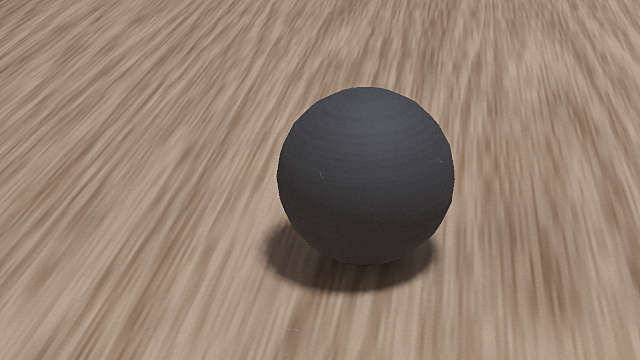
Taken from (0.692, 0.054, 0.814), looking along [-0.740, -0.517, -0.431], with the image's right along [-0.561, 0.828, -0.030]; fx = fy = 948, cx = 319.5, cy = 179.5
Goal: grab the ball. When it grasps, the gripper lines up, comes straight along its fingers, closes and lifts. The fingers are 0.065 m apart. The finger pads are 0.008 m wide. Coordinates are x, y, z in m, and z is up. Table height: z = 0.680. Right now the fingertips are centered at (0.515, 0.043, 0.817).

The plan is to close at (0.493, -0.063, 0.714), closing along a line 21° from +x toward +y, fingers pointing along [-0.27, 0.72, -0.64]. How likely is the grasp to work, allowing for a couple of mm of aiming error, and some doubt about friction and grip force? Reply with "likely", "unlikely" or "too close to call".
too close to call
